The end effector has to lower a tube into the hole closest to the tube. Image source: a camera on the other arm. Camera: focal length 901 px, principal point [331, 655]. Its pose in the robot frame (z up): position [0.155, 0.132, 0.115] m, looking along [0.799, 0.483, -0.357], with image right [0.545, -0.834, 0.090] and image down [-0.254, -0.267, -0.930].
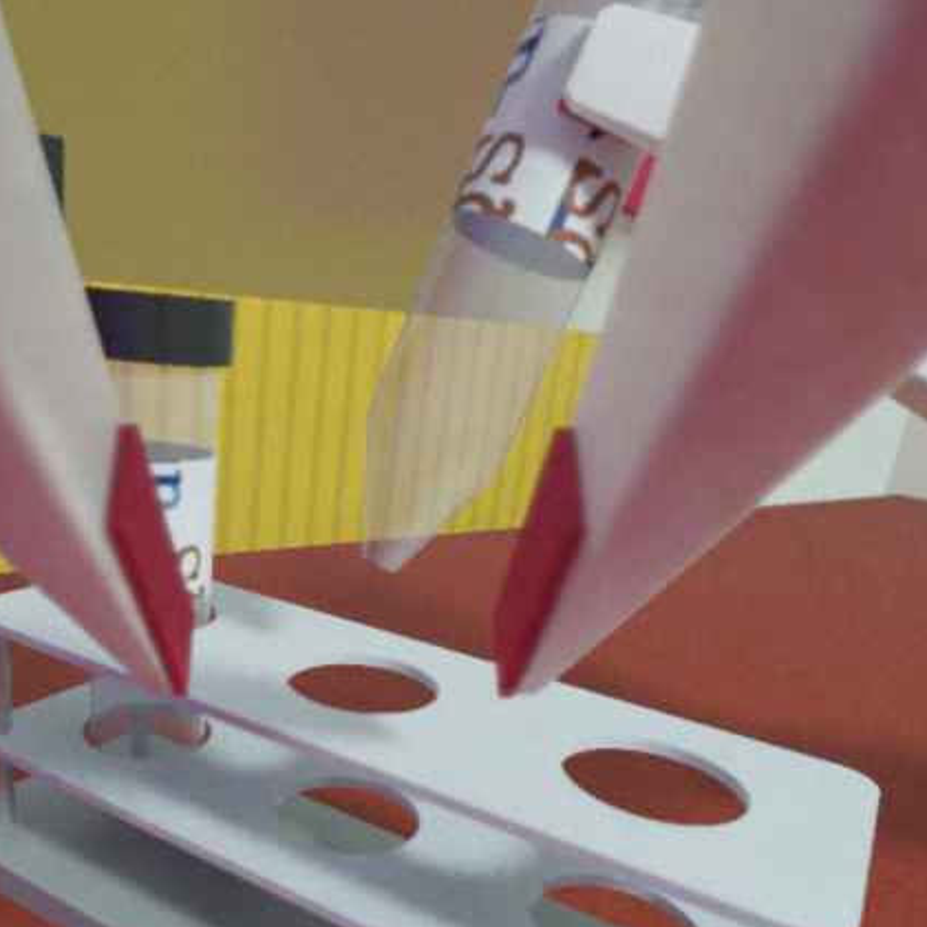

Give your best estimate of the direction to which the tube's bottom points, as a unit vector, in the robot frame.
[-0.26, 0.20, -0.95]

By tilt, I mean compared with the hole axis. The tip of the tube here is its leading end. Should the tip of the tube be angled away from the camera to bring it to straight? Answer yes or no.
yes

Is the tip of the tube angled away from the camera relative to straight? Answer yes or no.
no

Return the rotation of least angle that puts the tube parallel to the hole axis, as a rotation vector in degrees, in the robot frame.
[-11, -15, 0]

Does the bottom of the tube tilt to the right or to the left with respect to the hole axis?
left

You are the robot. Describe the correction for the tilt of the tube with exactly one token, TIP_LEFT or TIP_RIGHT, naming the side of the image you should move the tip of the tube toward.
TIP_RIGHT

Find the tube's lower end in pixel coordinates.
[379, 565]

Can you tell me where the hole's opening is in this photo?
[362, 681]

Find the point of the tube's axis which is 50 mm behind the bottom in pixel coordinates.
[508, 270]

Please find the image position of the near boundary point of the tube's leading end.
[379, 567]

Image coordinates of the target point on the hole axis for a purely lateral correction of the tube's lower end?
[375, 566]

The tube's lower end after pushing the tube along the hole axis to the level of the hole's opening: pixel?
[366, 680]
